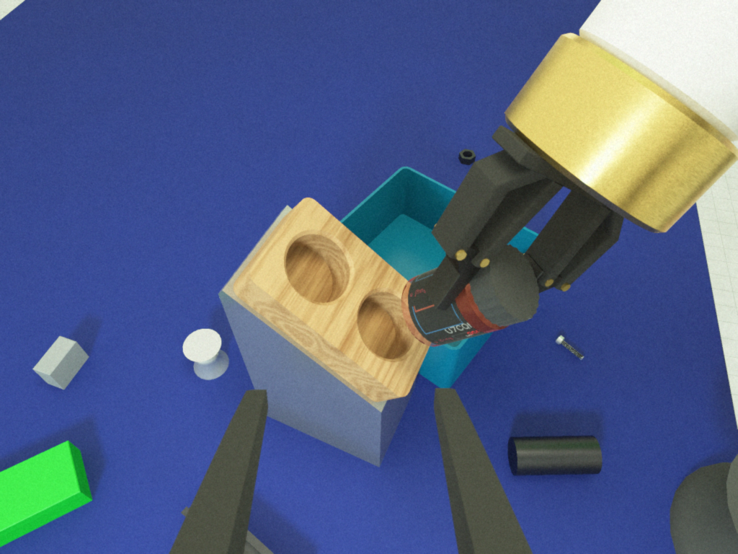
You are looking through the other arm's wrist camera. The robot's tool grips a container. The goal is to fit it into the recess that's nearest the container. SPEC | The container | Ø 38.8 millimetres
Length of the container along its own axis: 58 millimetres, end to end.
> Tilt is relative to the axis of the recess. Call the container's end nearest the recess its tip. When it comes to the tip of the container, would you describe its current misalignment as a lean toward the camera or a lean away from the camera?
Toward

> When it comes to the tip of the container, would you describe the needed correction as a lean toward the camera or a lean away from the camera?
Away

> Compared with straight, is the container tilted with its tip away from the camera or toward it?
It's tilted with its tip toward the camera.

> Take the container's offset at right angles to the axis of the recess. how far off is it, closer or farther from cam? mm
farther, 1.7 mm

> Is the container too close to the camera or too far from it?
Too far

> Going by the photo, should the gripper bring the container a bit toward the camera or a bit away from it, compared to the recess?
A bit toward the camera, 1.7 mm.

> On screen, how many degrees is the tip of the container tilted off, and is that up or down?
2°, up
